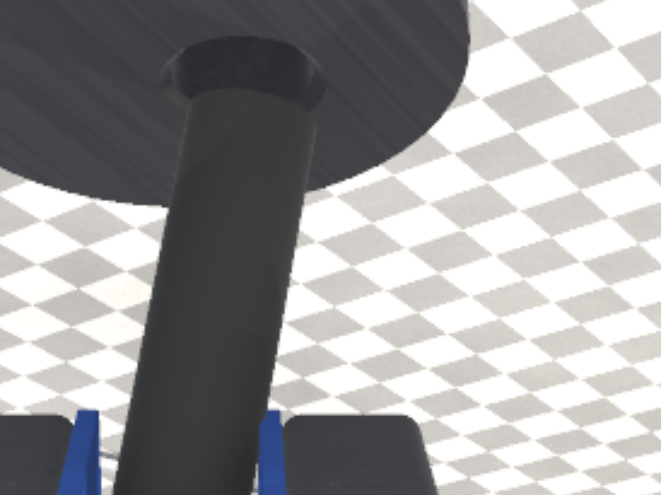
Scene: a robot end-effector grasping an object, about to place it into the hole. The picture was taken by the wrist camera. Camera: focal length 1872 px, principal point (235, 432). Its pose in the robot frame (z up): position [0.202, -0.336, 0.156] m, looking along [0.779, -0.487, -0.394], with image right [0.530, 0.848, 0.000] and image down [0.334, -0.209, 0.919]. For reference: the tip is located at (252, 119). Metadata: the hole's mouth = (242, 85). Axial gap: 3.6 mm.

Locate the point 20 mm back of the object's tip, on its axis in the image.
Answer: (210, 341)
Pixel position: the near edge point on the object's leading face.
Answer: (250, 90)
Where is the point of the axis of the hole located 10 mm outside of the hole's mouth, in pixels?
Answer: (242, 187)
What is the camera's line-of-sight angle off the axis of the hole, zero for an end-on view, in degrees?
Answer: 56.3
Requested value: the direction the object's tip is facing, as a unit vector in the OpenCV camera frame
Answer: [0.17, -0.95, 0.26]
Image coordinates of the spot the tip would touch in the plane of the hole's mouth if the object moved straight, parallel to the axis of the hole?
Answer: (252, 83)
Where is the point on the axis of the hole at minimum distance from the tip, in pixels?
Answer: (242, 121)
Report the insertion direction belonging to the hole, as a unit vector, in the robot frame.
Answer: [0.00, 0.00, -1.00]
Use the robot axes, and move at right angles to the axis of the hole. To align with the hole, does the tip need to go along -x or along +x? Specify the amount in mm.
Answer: 0 mm
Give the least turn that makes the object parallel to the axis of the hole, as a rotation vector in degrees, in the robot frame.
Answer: [-12, -1, 0]
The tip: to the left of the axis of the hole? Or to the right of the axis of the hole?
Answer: Right
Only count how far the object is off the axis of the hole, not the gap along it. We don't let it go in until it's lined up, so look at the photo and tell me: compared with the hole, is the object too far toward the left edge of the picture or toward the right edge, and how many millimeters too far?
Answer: Toward the right edge, 1 mm
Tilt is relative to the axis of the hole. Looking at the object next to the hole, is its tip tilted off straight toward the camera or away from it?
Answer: Its tip is tilted off toward the camera.
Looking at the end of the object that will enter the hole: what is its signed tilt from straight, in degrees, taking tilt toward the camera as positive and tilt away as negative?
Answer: 7.6°
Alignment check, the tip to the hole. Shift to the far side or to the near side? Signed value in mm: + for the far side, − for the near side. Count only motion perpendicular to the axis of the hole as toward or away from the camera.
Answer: 0
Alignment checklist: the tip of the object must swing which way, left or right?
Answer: left
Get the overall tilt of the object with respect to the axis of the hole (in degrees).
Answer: 12.5
